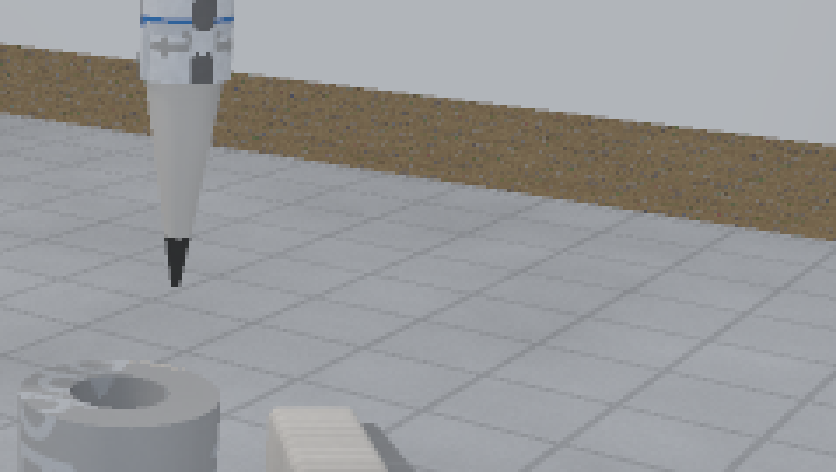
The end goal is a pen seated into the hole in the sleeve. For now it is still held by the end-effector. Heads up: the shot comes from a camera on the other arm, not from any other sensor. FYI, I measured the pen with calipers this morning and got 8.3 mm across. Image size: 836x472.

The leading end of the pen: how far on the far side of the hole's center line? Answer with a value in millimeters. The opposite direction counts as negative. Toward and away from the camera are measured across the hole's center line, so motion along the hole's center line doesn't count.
3
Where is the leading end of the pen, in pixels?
(175, 285)
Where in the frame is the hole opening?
(119, 391)
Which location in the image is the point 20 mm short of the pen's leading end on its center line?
(184, 69)
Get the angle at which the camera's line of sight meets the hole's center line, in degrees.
71 degrees
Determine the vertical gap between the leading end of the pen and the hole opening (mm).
10 mm
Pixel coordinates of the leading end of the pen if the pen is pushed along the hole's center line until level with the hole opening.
(170, 382)
